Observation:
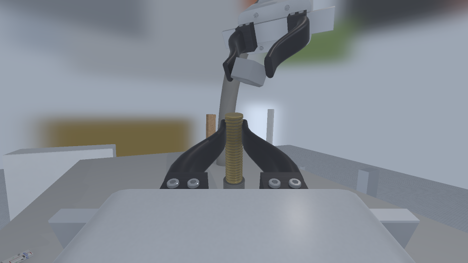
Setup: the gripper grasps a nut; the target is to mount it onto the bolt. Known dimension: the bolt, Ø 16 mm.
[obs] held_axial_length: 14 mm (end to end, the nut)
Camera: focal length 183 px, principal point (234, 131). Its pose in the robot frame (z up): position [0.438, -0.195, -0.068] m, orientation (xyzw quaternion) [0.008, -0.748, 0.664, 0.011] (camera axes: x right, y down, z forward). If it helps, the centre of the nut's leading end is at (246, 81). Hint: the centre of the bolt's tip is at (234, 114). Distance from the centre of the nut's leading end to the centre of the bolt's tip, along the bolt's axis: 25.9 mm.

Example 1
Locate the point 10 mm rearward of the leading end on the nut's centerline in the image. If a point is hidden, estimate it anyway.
(250, 69)
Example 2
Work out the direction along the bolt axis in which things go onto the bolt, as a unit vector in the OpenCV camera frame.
[0.00, 0.94, 0.33]
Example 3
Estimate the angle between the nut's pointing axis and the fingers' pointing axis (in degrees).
51°
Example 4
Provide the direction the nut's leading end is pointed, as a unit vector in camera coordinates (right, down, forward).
[-0.30, 0.94, 0.15]
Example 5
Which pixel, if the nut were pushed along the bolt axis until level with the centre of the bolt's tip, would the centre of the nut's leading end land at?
(245, 113)
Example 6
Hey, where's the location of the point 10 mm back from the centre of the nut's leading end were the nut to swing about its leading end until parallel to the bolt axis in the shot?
(246, 68)
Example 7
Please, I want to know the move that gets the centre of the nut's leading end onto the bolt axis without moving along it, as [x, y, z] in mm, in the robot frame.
[9.5, 2.9, -0.9]
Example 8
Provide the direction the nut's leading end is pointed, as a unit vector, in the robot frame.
[0.28, -0.04, -0.96]
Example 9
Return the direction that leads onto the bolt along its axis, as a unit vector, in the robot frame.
[-0.03, -0.22, -0.98]
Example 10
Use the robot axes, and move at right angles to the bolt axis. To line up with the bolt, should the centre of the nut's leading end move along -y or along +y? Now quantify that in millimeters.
Hard to tell from this view: probably between 8 mm -y and 6 mm +y. A closer look or another angle would help.
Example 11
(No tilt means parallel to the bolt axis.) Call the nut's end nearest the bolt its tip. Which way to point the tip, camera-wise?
Away from the camera.
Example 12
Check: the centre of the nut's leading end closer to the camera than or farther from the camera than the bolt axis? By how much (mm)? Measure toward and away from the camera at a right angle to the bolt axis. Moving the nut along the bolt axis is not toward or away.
Can't tell exactly from this view: somewhere between 9 mm closer and 6 mm farther. A closer look or another angle would help.
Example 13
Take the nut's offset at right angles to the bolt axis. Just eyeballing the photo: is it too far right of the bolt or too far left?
It's too far right.
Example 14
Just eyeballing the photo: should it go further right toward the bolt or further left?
It should go further left.
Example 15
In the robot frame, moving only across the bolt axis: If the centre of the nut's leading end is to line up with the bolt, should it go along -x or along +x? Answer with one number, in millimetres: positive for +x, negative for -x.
+10
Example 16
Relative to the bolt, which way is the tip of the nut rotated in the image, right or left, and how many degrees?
Left, 17 degrees
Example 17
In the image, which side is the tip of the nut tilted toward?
Left
